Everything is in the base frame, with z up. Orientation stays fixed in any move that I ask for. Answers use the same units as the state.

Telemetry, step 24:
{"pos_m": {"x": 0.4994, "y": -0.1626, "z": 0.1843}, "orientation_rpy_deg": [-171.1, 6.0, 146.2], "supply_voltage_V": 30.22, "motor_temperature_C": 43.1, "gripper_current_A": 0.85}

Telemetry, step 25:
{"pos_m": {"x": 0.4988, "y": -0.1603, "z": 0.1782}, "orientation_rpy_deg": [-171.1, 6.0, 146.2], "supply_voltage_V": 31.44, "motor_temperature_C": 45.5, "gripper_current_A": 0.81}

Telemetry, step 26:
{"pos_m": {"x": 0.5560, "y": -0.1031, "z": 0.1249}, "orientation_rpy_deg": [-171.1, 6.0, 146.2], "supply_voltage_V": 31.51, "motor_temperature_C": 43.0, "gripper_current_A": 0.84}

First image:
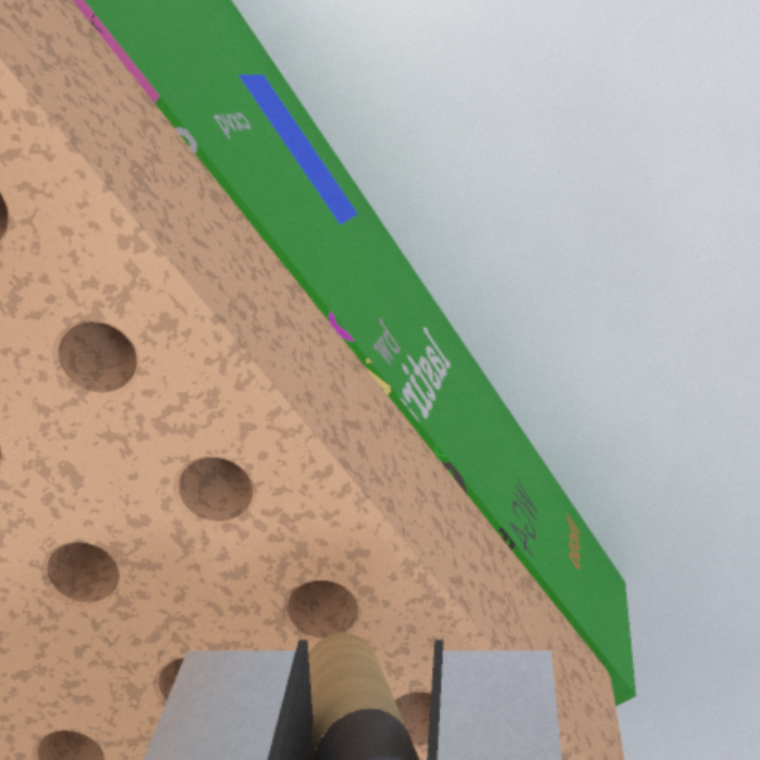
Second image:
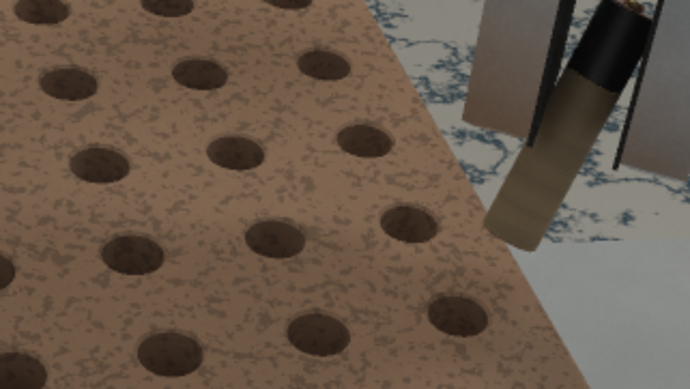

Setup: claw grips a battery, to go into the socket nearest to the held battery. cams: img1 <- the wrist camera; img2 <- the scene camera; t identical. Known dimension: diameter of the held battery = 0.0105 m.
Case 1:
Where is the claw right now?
{"x": 0.5560, "y": -0.1031, "z": 0.1249}

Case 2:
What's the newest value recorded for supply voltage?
31.51 V

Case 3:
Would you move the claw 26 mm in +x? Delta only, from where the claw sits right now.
{"x": 0.0260, "y": 0.0000, "z": 0.0000}

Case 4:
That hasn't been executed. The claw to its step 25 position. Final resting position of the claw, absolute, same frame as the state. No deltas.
{"x": 0.4988, "y": -0.1603, "z": 0.1782}
